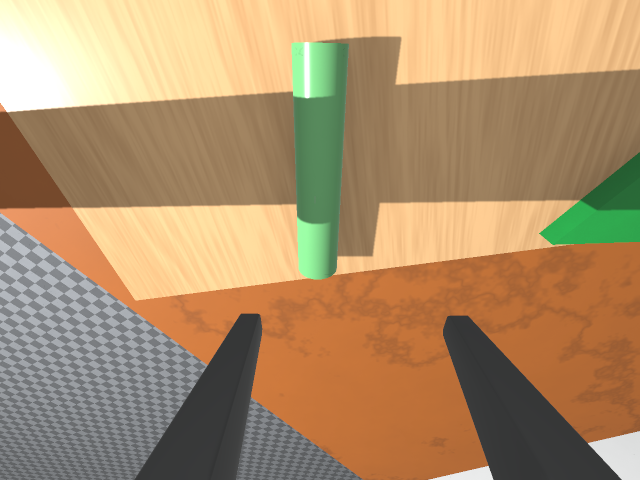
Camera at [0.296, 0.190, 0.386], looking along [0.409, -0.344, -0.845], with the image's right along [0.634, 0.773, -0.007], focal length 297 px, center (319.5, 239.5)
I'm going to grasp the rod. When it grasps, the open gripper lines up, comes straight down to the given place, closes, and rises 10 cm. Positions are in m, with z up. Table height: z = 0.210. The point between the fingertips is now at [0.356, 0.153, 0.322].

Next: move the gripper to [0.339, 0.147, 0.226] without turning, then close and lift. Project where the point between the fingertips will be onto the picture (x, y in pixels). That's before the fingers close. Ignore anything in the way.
[311, 178]

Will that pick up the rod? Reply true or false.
true
